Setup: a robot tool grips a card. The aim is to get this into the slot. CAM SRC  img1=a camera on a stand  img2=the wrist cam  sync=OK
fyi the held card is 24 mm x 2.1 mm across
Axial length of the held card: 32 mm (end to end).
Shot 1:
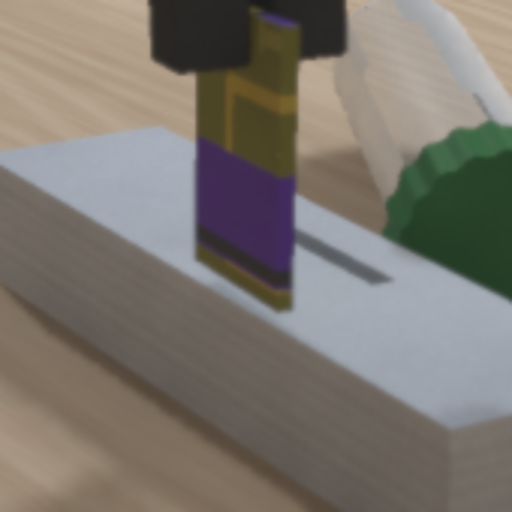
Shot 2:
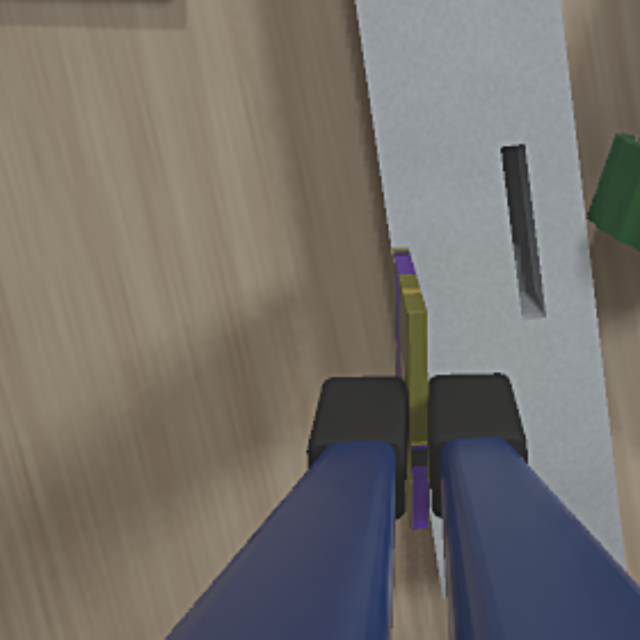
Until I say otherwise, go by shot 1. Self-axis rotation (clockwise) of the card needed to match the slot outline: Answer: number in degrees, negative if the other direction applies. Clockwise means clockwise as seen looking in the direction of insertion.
-7

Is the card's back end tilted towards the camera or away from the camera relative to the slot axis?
Away

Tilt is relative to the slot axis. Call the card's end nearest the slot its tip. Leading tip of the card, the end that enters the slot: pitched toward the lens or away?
Toward the lens

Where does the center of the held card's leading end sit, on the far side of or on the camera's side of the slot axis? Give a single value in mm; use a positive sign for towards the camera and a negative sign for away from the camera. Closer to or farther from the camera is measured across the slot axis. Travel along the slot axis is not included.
19.0

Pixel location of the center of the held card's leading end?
[241, 285]

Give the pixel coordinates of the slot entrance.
[328, 253]

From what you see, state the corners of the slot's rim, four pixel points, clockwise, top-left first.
[263, 227], [287, 222], [396, 280], [372, 285]

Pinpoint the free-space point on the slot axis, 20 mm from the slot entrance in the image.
[328, 95]

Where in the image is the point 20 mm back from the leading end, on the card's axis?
[244, 114]

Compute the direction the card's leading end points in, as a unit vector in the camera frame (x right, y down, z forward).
[-0.05, 0.94, 0.33]

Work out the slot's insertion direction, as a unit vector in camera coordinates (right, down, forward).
[-0.02, 0.92, 0.40]

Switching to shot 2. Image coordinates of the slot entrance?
[523, 233]

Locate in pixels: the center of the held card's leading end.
[402, 332]

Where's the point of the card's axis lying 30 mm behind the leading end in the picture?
[417, 414]

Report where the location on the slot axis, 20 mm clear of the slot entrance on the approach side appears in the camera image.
[543, 276]

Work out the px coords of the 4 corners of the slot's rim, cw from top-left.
[500, 147], [524, 143], [546, 317], [522, 321]

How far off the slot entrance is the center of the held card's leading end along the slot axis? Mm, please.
2.7 mm

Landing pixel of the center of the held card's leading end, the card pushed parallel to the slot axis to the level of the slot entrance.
[402, 326]

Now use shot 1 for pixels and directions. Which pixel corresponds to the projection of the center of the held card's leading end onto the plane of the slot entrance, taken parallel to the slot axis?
[242, 307]

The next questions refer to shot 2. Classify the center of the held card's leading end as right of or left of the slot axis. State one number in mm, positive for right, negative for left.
-19.2

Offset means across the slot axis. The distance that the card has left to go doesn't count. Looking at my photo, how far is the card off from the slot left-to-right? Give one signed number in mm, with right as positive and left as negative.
-19.2 mm
